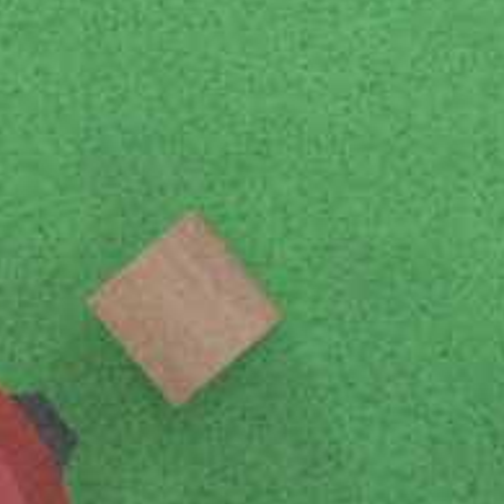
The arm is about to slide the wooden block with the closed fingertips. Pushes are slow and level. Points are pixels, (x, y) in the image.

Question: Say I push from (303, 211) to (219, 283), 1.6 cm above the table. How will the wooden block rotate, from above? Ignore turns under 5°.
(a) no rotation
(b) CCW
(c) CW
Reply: a
